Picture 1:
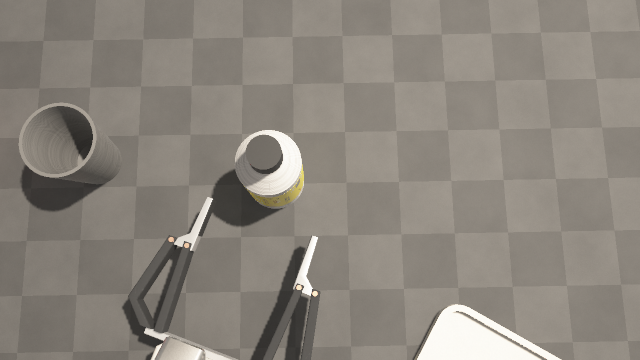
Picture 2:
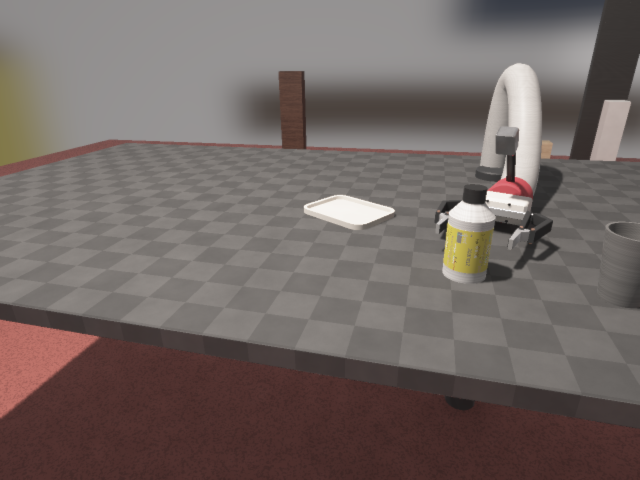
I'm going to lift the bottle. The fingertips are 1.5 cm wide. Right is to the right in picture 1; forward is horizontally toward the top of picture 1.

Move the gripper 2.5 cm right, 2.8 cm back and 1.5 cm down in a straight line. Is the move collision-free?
No.
